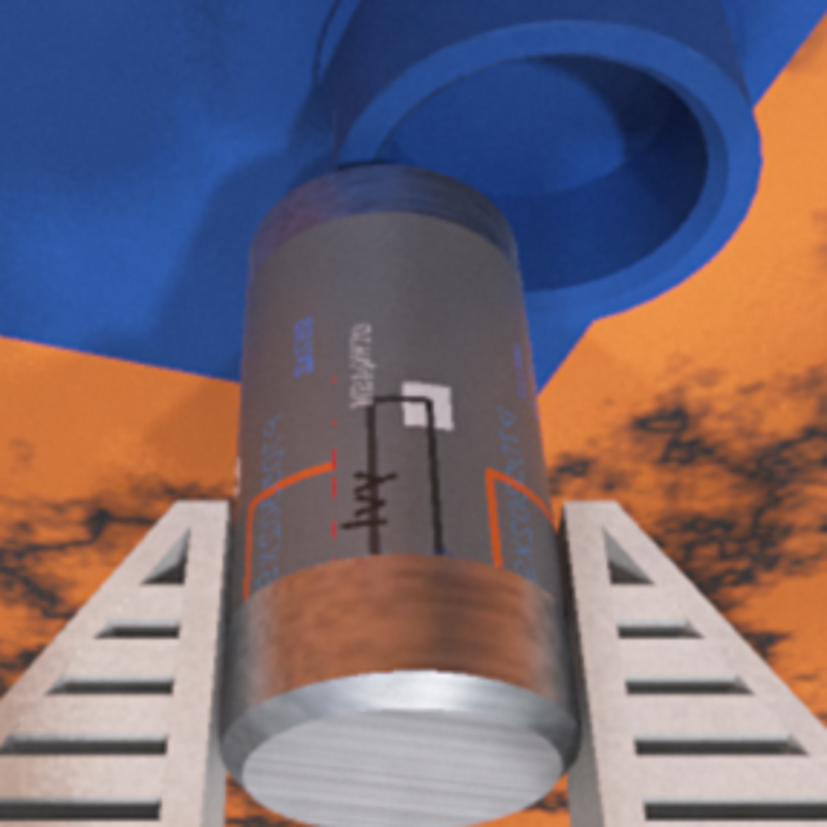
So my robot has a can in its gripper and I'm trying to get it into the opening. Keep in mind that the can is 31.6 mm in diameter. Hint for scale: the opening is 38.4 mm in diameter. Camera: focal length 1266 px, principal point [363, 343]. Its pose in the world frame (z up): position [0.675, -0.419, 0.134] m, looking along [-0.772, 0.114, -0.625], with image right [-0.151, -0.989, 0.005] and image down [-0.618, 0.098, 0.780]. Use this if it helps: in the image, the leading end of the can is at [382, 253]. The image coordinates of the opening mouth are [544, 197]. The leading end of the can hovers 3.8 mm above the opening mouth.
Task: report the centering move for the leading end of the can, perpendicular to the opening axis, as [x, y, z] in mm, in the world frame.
[2.6, -19.7, 0.0]

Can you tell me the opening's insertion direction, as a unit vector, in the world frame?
[0.00, 0.00, -1.00]

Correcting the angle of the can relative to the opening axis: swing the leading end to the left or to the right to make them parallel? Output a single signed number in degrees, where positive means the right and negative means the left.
0.9

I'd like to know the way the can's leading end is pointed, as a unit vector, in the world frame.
[-0.03, 0.02, -1.00]

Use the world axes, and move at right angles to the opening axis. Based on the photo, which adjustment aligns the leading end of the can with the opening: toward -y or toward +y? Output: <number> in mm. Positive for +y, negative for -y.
-20

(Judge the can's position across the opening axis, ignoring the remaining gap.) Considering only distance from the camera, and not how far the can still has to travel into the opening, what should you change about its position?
Move it closer to the camera

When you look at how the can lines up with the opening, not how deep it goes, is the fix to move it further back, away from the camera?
No

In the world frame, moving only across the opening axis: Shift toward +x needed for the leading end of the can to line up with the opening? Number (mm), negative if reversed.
3

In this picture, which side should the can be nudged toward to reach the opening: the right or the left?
It should be nudged toward the right.

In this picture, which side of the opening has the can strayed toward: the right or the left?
It has strayed toward the left.

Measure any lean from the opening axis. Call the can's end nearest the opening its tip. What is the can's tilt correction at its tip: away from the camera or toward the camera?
The tip needs 1.7° toward the camera.

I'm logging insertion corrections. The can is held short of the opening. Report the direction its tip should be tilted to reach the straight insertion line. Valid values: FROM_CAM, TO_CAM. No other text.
TO_CAM

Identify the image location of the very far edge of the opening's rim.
[545, 302]

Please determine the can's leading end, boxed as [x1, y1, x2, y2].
[267, 166, 498, 329]

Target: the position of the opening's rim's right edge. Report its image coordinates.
[710, 183]

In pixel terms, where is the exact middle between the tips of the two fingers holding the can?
[394, 534]

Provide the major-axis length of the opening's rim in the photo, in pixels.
332

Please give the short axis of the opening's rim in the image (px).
231

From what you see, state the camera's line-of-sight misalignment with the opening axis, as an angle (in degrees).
45.4

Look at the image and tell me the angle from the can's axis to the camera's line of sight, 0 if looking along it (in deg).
45.5

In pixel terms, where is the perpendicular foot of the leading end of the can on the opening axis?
[547, 220]

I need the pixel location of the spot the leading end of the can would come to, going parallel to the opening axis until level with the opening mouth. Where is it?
[381, 230]

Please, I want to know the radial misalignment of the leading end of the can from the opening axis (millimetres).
20
